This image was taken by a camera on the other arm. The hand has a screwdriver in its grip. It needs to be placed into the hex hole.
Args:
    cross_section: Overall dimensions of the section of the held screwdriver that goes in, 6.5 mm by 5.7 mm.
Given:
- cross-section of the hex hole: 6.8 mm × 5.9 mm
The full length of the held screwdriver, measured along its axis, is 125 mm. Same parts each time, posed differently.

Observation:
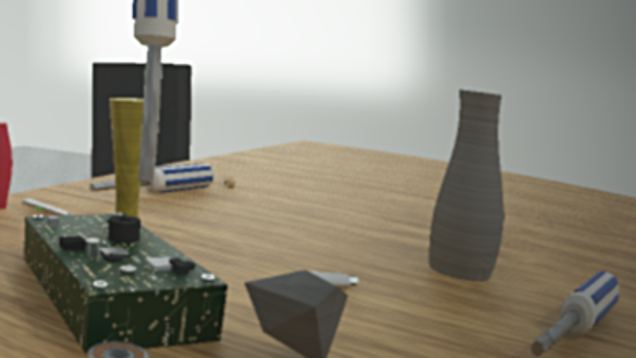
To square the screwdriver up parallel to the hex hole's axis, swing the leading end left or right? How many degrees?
Right, 3°

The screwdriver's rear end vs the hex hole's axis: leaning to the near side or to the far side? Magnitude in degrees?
Far side, 6°

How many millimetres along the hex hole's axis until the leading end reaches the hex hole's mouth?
17 mm

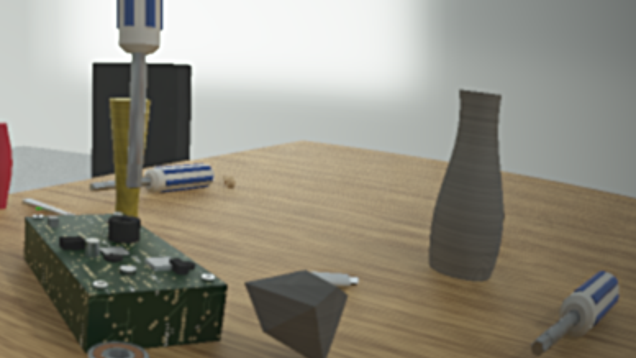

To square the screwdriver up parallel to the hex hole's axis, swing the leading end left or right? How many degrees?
Right, 1°

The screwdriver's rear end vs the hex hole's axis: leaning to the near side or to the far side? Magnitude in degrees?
Far side, 5°

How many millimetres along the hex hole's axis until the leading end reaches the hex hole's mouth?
14 mm

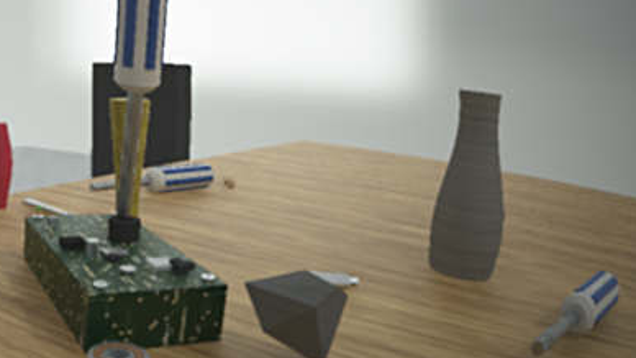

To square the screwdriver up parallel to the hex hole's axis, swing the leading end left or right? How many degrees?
Right, 4°

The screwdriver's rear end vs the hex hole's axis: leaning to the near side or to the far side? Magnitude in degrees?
Near side, 12°

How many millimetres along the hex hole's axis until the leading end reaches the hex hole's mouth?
1 mm

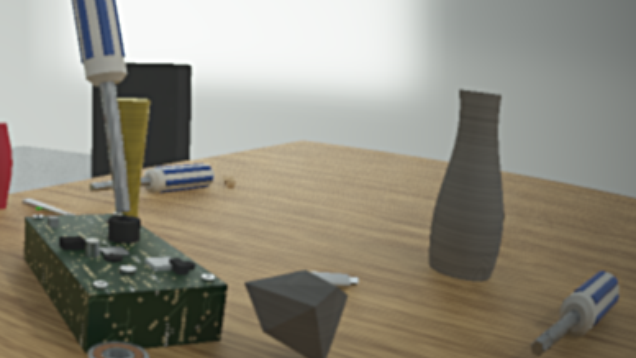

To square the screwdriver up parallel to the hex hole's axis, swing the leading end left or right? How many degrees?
Left, 9°

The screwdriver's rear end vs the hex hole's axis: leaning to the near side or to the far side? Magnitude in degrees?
Far side, 11°

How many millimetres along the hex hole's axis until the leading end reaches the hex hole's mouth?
3 mm

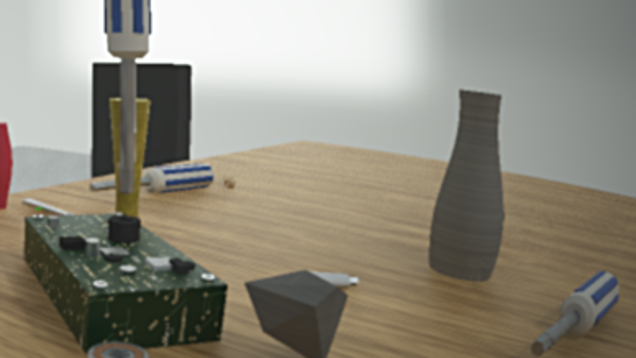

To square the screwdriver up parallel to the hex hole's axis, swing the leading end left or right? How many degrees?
0°

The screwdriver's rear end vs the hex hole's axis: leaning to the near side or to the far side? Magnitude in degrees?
0°

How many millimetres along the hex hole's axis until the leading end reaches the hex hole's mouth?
11 mm

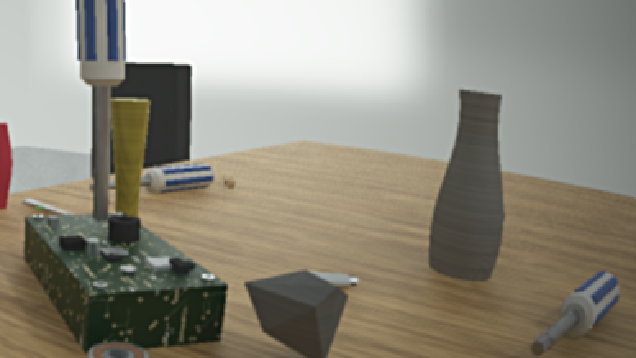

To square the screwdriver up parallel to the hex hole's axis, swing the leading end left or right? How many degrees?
0°

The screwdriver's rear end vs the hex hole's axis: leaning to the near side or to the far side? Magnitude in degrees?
Near side, 2°

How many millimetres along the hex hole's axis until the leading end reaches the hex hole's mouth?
0 mm

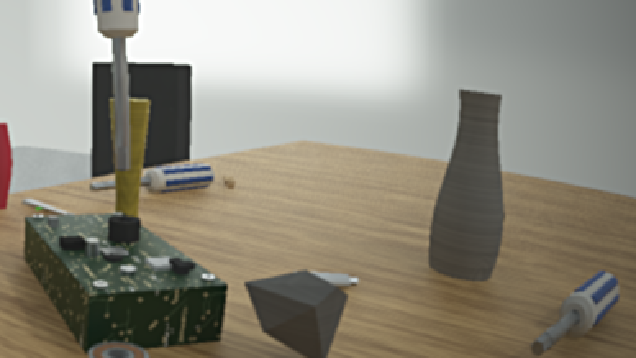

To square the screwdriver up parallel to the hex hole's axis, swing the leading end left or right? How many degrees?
Left, 2°

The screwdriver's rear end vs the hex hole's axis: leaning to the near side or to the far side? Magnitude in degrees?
Far side, 2°

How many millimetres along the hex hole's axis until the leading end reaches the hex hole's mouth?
20 mm

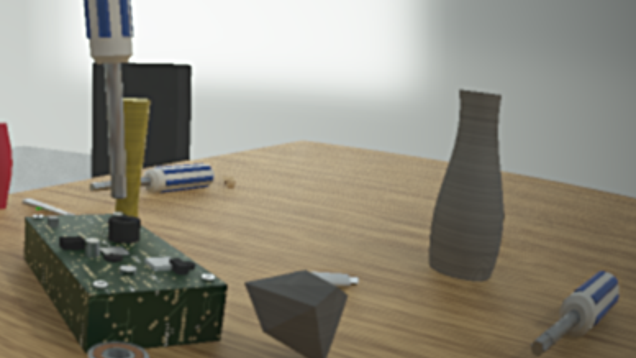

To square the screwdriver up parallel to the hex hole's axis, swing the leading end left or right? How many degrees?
Left, 4°

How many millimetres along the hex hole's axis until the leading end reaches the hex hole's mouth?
10 mm
